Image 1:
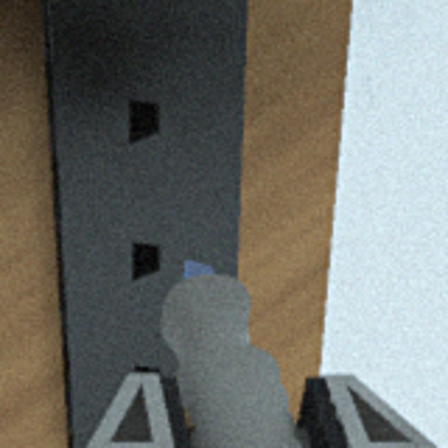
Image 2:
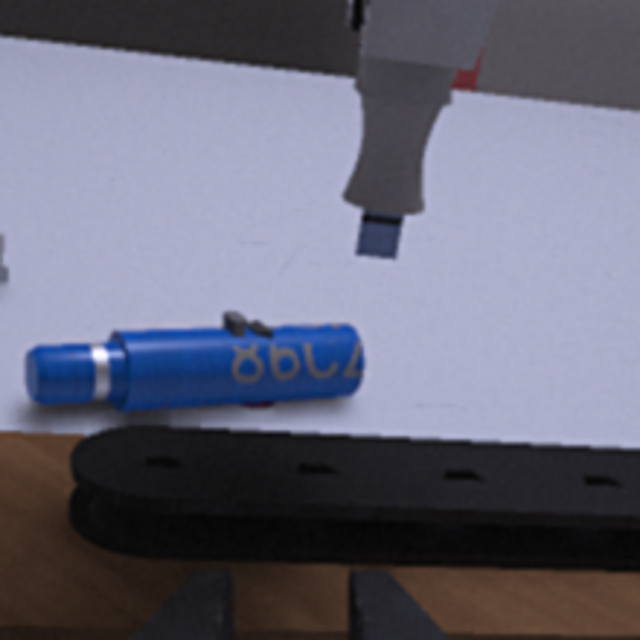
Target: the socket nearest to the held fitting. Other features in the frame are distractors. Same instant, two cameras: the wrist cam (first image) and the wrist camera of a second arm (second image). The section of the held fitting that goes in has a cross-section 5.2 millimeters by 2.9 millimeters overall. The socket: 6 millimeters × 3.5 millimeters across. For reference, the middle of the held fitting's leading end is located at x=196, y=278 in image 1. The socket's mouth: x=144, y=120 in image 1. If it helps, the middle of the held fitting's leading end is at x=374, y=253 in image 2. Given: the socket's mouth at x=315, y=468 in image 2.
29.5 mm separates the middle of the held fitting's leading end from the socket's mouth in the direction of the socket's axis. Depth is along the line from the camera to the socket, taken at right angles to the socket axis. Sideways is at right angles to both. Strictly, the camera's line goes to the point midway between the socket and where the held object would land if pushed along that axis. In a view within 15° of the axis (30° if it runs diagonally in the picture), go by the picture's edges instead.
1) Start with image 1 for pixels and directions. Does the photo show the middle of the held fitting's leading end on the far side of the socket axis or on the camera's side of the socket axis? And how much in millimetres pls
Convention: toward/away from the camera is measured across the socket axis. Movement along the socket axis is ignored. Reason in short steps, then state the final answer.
Image 1: tip at x=196, y=278, socket at x=144, y=120
Image 2: tip at x=374, y=253, socket at x=315, y=468
Let g be the gap along the axis, d the offset away from image 1's camera, and s the offset to the right in image 1
s ≈ -1.6 mm
In image 1 it looks 17.6 mm out along the axis: 0.5 g + 0.87 d + 0.01 s = 17.6
In image 2 it looks 27.2 mm out along the axis: 0.91 g + 0.22 d + 0.34 s = 27.2
Solving: g = 29.7 mm, d = 3.2 mm
=> 3.2 mm to the far side
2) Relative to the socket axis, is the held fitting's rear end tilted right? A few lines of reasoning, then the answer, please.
Tip at x=196, y=278
20 mm back along its center line: x=225, y=396
If it were straight, that would be at x=244, y=393
The difference has a component of 18.4 px left
At about 10.6 px/mm, that's 18.4 / 10.6 = 1.7 mm
Its rear end leans asin(1.7 / 20) = 5° that way, so its tip points right
=> no
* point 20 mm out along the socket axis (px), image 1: x=180, y=203
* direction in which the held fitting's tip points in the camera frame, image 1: [0.00, -0.64, 0.77]
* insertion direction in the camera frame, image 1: [-0.09, -0.63, 0.77]
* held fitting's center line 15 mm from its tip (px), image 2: x=395, y=132
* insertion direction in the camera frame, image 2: [-0.11, 0.92, 0.38]
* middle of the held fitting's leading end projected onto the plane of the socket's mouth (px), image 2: x=342, y=470
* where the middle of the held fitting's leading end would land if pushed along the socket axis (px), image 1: x=141, y=147
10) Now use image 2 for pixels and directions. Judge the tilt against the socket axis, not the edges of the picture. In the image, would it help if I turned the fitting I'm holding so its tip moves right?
Yes
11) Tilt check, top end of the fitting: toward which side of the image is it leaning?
Right
